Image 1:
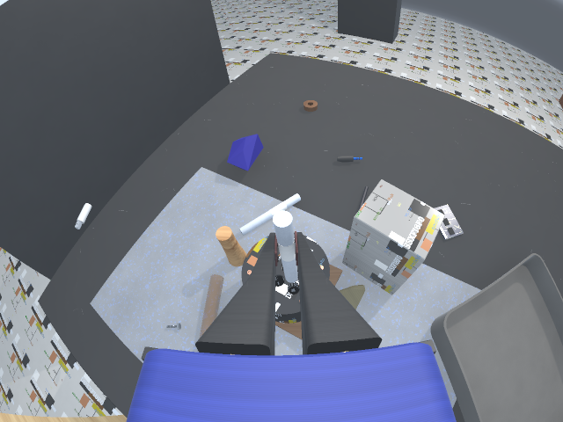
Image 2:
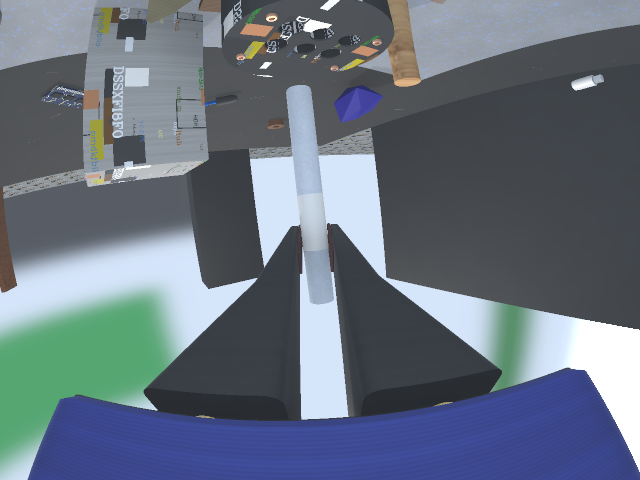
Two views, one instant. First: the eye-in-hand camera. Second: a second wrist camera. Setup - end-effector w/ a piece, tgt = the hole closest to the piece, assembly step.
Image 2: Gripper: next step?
It's lined up and straight, so guide it straight in.
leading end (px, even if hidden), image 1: [291, 277]
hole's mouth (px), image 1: [293, 288]
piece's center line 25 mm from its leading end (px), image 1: [289, 264]
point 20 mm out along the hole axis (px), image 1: [292, 281]
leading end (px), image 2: [298, 89]
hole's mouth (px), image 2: [292, 28]
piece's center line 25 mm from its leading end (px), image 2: [305, 150]
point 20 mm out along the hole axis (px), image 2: [296, 69]
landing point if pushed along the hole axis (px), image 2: [291, 29]
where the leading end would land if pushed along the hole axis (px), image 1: [293, 288]
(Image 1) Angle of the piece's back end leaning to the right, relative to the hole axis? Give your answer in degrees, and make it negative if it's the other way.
0
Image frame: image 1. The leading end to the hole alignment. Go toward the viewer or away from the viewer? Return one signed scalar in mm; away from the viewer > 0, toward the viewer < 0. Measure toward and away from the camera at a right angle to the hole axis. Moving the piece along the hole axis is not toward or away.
-0.2
